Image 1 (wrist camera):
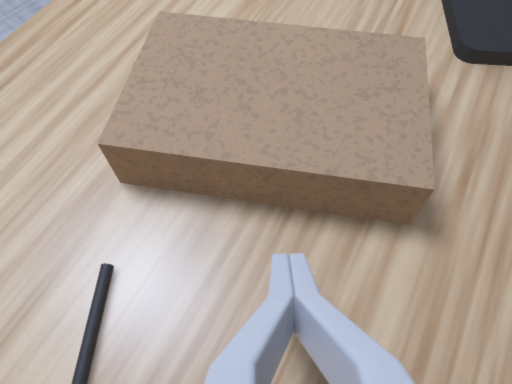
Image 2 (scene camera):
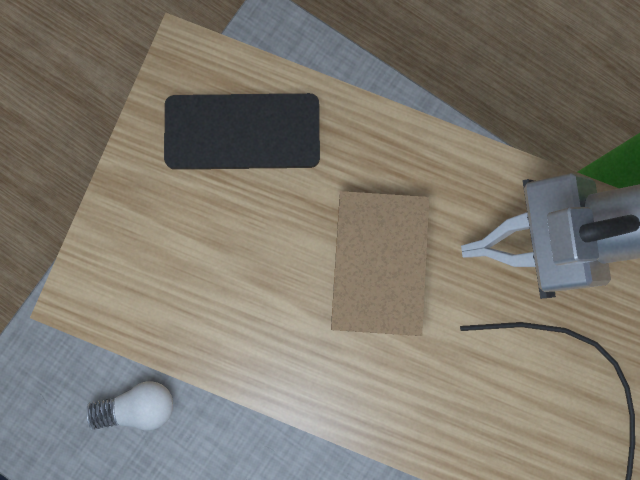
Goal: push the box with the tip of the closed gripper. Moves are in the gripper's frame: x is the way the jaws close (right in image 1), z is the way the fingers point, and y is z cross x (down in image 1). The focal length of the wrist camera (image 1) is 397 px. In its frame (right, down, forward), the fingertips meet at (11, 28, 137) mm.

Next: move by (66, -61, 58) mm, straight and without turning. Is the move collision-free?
No
